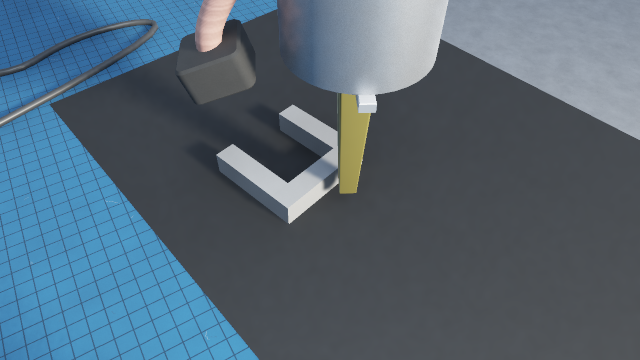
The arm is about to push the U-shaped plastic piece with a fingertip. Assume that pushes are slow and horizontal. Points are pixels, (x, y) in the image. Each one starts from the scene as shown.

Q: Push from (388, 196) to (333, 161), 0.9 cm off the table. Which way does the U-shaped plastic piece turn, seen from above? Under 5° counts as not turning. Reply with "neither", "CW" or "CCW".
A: CCW

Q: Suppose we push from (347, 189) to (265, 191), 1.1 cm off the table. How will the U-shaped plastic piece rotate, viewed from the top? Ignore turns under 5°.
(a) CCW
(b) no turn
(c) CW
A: c

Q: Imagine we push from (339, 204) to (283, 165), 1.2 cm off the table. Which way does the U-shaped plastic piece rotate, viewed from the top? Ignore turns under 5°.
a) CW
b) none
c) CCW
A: a

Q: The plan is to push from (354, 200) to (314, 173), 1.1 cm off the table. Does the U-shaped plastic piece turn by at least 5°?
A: No.

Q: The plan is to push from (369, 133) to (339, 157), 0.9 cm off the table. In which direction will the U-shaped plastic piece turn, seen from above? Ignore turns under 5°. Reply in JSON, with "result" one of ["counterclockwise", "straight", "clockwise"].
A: {"result": "clockwise"}

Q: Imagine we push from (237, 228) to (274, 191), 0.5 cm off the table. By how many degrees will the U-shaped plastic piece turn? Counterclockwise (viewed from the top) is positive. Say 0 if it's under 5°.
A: 0

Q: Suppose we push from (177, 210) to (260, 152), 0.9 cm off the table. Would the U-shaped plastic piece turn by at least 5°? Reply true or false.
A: true

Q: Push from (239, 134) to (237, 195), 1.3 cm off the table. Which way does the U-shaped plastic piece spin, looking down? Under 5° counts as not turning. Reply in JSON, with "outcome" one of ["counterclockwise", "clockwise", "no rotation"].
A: {"outcome": "counterclockwise"}

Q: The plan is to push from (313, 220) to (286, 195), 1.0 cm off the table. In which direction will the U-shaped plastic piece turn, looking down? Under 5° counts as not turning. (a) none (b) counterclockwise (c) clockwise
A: c
